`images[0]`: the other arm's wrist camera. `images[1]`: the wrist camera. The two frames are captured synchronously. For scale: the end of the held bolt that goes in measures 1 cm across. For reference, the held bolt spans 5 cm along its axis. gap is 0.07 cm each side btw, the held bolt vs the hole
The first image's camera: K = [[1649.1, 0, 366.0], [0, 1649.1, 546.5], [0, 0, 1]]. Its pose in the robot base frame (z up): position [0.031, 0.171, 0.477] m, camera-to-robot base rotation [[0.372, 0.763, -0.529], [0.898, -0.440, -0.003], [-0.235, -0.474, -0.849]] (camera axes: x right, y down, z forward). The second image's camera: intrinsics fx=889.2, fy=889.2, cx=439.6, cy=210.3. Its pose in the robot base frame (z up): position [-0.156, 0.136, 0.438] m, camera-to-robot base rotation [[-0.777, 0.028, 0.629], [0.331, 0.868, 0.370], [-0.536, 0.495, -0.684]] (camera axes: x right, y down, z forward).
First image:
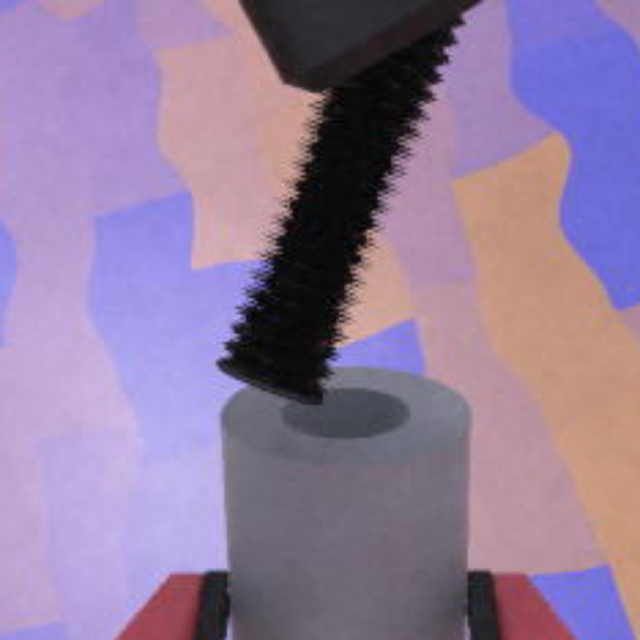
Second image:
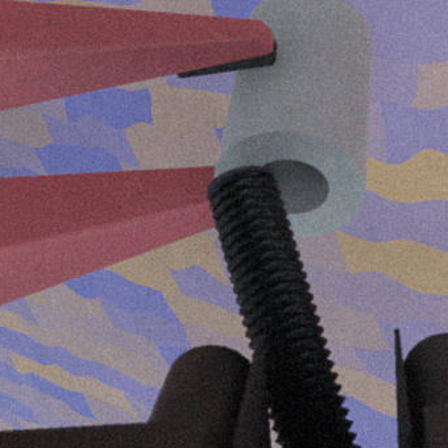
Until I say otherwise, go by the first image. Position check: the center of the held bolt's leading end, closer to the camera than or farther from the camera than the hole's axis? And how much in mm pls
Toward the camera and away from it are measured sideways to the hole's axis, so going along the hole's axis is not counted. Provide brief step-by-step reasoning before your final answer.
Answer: The first image: tip at (268, 386), hole at (345, 412)
The second image: tip at (240, 183), hole at (290, 187)
Let g be the gap along the axis, d the offset away from the first image's camera, and s the offset to the right in the first image
s ≈ -6.6 mm
In the first image it looks 2.3 mm out along the axis: 0.92 g + 0.39 d + 0.01 s = 2.3
In the second image it looks -6.9 mm across the axis (right is positive): 0.93 d + 0.38 s = -6.9
Solving: g = 4.6 mm, d = -4.7 mm
So: Closer, 4.7 mm
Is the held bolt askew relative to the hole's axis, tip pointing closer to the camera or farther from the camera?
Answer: Closer
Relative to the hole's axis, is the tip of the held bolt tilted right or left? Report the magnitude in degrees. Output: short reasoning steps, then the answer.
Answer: Tip at (268, 386)
20 mm back along its center line: (351, 159)
If it were straight, that would be at (259, 150)
The difference has a component of 91.7 px right
At about 12.39 px/mm, that's 91.7 / 12.39 = 7.4 mm
Its rear end leans asin(7.4 / 20) = 22° that way, so its tip points left
So: Left, 22°
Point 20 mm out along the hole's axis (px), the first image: (342, 190)
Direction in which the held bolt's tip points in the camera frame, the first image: [-0.35, 0.92, 0.18]
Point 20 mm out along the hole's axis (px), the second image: (276, 294)
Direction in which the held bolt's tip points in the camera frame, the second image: [-0.34, -0.86, 0.38]
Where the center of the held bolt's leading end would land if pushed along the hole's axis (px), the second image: (244, 160)
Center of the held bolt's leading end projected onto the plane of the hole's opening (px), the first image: (270, 436)
